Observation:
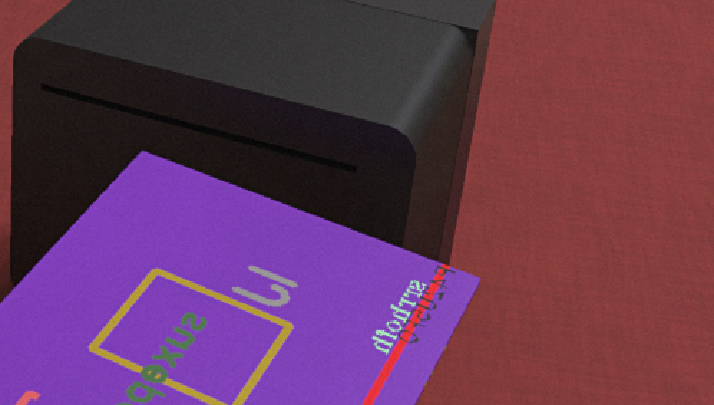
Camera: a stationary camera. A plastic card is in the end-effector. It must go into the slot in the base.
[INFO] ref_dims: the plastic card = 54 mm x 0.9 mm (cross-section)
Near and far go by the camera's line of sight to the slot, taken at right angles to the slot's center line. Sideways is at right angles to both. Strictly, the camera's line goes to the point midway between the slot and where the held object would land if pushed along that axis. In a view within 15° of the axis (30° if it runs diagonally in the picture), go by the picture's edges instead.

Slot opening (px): (193, 126)
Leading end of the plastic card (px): (303, 213)
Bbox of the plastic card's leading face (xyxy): [150, 153, 472, 278]
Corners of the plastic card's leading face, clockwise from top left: (150, 153), (472, 274), (471, 278), (150, 157)
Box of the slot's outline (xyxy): [46, 84, 351, 171]
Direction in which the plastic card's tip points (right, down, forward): [0.48, -0.47, 0.74]
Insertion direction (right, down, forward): [0.40, -0.39, 0.83]
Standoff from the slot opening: 13.7 mm
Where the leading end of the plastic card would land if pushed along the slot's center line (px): (331, 169)

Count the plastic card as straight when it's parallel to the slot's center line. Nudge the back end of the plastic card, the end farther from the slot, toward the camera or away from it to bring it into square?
Toward the camera

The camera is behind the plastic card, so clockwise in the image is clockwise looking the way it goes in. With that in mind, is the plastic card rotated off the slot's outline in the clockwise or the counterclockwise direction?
It's rotated off in the clockwise direction.

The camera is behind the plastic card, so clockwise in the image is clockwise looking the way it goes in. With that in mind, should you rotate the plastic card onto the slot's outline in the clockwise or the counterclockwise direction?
Rotate it in the counterclockwise direction.

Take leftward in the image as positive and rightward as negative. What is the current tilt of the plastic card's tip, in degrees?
-2°
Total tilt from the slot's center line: 8°
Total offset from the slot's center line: 23.2 mm
